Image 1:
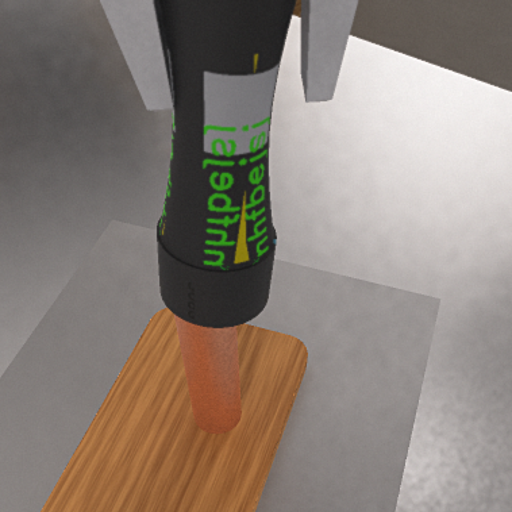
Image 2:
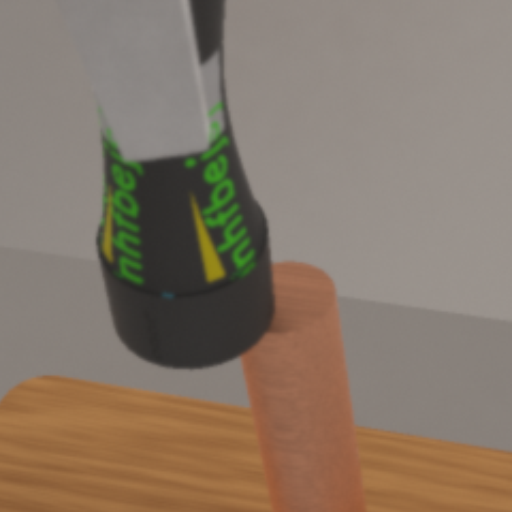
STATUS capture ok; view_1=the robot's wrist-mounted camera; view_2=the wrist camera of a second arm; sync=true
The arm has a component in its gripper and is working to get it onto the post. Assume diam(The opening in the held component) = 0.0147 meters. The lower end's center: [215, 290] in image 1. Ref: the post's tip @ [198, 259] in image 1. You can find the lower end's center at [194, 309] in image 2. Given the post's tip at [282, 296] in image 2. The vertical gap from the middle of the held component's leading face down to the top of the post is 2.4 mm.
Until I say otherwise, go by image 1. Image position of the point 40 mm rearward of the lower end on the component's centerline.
[224, 61]
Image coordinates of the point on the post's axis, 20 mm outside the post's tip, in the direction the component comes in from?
[187, 171]
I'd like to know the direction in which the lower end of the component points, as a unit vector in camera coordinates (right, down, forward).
[-0.13, 0.59, 0.79]
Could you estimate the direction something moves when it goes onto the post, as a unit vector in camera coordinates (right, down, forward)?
[-0.03, 0.54, 0.84]
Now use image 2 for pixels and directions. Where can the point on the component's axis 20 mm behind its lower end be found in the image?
[175, 190]
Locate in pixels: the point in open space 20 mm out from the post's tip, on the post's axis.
[260, 169]
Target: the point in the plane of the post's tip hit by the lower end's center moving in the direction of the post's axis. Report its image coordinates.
[197, 323]
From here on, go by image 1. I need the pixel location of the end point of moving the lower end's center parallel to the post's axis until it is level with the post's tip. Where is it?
[215, 299]
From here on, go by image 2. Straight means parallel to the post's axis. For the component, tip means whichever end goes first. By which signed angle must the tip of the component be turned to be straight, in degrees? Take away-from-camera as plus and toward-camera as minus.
-6°
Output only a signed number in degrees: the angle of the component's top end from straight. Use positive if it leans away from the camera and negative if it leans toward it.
-6
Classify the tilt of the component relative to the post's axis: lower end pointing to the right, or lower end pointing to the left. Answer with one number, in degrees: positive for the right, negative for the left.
-3
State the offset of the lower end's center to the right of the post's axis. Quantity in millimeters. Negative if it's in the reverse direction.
-11
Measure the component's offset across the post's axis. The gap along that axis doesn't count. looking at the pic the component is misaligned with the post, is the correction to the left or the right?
to the right
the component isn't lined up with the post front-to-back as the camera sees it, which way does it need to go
back, away from the camera
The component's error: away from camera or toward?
Toward the camera.
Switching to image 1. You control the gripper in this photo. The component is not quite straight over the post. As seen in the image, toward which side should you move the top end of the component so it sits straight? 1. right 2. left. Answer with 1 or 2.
2
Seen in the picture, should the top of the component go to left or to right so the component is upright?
left
